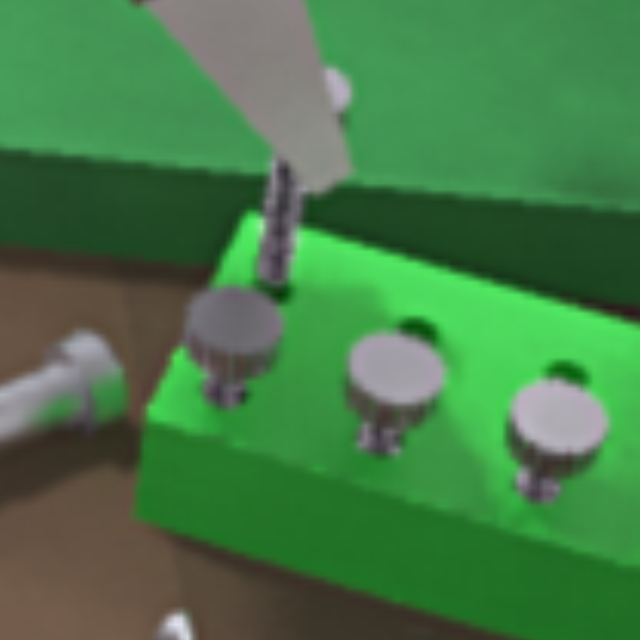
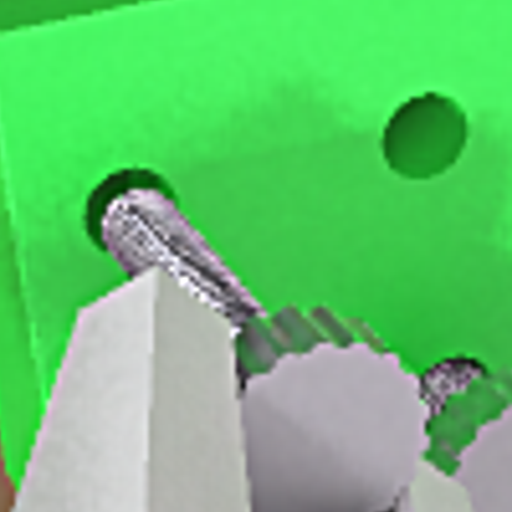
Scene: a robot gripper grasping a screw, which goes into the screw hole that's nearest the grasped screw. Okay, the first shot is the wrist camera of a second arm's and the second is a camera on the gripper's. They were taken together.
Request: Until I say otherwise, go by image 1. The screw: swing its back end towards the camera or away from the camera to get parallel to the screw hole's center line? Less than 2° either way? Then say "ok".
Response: ok
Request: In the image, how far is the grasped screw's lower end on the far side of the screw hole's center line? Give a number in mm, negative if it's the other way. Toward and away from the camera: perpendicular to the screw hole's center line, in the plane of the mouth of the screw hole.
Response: 0.6
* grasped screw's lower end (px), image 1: (273, 271)
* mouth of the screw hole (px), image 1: (271, 289)
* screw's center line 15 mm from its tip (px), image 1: (285, 198)
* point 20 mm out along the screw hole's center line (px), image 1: (288, 192)
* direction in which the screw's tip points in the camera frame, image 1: [-0.08, 0.81, 0.58]
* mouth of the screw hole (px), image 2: (130, 212)
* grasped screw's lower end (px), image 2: (138, 223)
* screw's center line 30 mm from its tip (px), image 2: (285, 403)
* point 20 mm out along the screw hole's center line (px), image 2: (219, 322)
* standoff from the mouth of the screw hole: 3.3 mm
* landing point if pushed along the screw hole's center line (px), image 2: (125, 207)
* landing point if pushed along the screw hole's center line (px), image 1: (270, 286)
